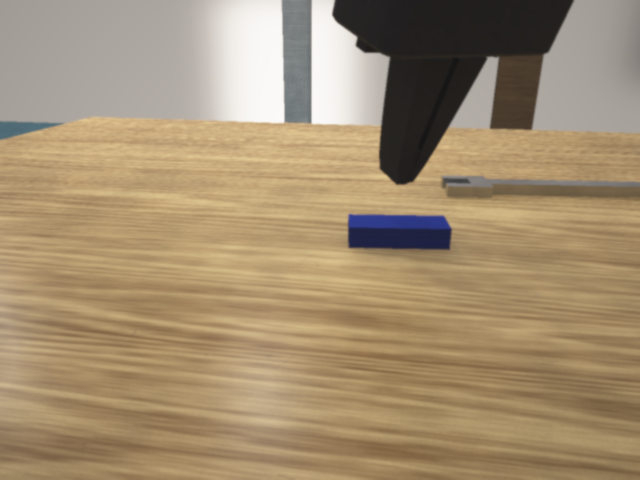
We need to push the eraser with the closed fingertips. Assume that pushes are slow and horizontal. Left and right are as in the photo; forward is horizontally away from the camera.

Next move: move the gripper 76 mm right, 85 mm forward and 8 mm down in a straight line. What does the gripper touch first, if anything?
Nothing
